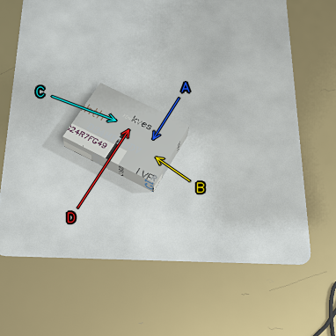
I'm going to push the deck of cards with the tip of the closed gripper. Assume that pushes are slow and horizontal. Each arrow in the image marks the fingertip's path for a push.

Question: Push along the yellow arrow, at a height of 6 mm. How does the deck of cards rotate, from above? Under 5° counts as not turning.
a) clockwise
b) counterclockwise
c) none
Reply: c
